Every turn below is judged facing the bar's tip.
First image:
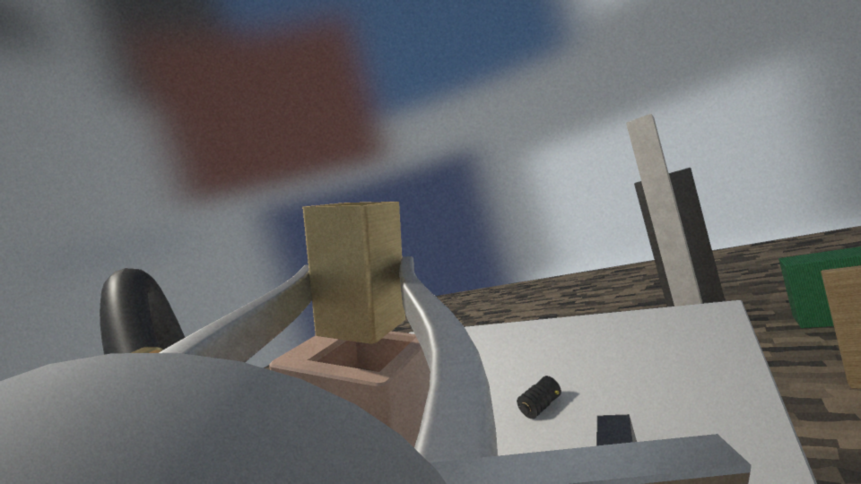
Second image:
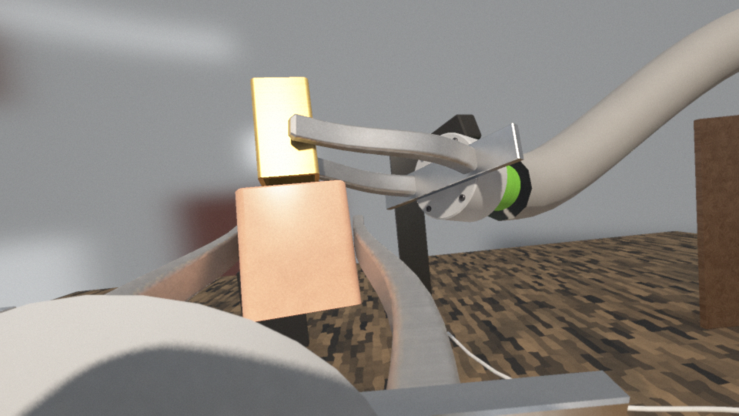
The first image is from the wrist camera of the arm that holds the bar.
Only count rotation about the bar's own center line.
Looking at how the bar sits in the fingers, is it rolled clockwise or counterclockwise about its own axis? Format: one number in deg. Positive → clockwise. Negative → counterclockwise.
-23.9
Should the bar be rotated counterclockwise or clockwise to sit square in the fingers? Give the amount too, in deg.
23.9° clockwise
